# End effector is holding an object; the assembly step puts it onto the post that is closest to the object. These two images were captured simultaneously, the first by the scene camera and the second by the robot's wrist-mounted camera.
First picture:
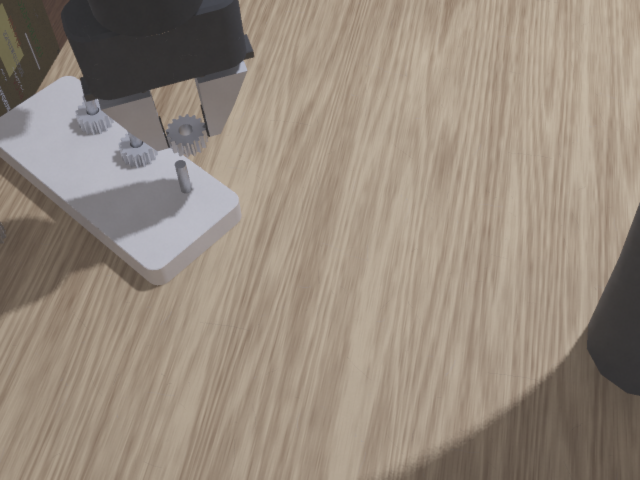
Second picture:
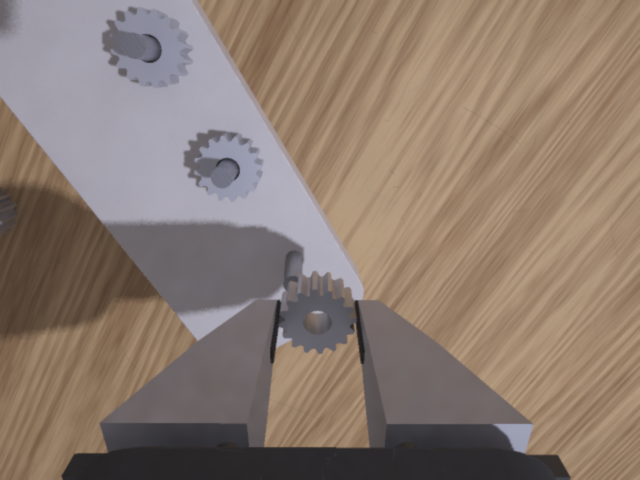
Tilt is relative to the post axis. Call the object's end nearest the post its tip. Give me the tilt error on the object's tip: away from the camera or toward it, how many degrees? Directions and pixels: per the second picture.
Toward the camera, 4°

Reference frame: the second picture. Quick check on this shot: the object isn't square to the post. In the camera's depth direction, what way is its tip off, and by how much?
Toward the camera, 4°

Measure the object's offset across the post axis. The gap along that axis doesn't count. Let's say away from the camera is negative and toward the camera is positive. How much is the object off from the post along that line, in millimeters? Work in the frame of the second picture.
+1.4 mm

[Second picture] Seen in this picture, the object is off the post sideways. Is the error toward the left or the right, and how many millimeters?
Toward the right, 9.1 mm

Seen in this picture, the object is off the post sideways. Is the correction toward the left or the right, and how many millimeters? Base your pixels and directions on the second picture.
Toward the left, 9.1 mm
